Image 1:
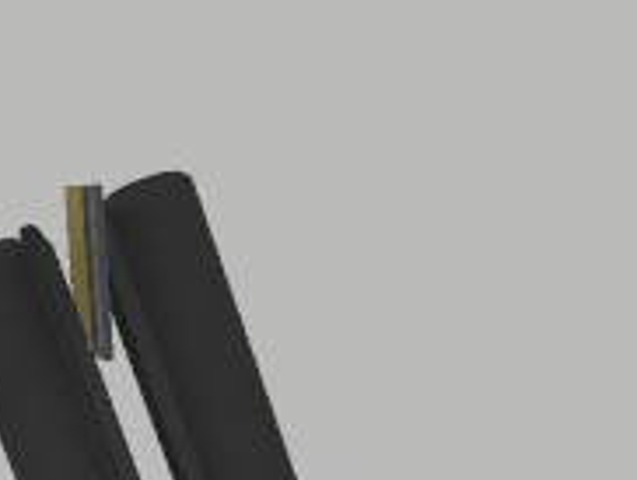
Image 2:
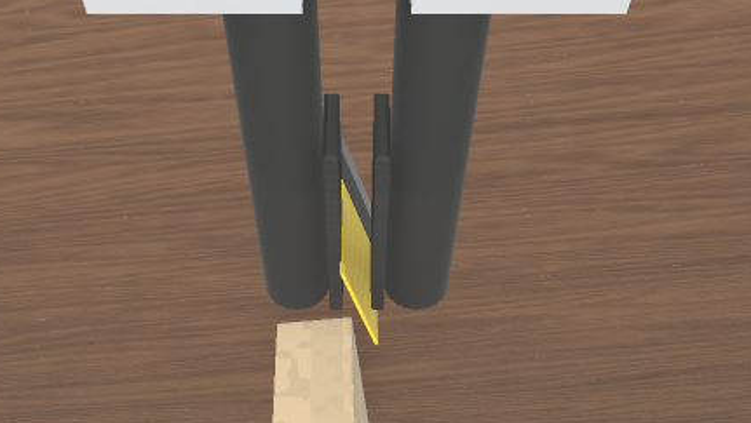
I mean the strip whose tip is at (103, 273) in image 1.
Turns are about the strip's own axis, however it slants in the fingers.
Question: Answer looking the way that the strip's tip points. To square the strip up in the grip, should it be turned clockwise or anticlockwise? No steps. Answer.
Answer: clockwise
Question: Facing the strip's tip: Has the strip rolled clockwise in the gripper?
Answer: yes
